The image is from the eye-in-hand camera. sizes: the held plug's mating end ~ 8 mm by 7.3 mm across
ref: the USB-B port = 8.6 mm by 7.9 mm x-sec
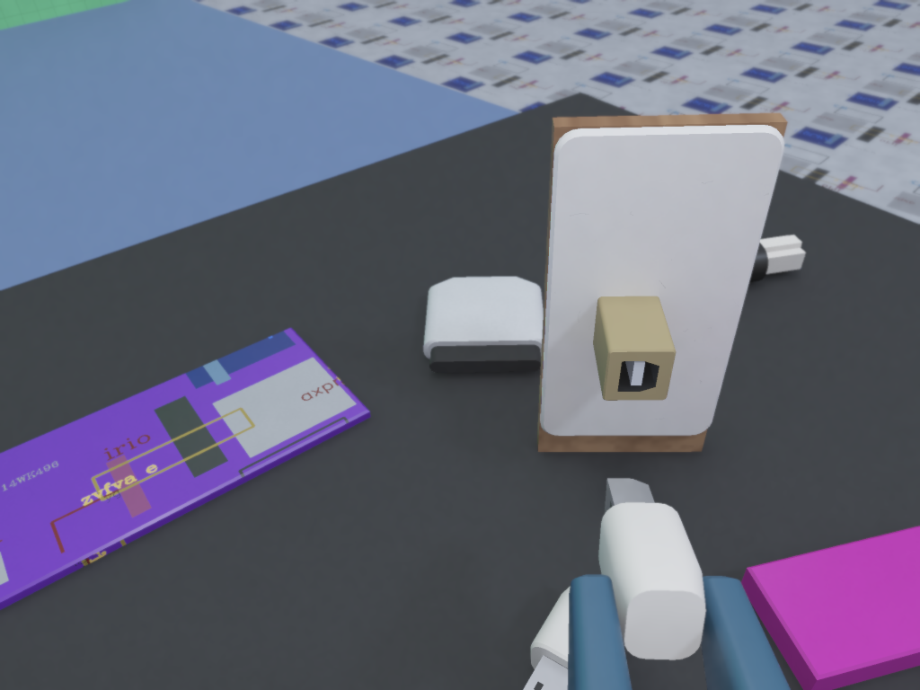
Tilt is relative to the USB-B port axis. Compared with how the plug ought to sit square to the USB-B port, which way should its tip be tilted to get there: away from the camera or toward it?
Toward it
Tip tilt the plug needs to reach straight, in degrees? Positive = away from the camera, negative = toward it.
-17.4°
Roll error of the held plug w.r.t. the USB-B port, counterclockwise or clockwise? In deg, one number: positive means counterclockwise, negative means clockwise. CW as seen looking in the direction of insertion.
-1.1
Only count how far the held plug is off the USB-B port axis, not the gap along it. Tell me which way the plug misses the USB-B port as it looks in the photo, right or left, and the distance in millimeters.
Left, 7.0 millimeters
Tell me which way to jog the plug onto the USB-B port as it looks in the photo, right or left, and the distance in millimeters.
Right, 7.0 millimeters
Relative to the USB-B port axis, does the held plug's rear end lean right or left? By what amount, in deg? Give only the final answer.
right, 4.1 deg
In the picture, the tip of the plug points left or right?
left
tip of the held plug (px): [625, 497]
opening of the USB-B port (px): [638, 376]
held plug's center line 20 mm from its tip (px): [648, 570]
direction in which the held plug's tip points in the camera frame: [0.04, -0.37, 0.93]
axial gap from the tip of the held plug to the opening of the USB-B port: 29.7 mm
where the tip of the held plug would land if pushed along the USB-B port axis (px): [605, 384]
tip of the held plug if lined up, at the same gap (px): [665, 489]
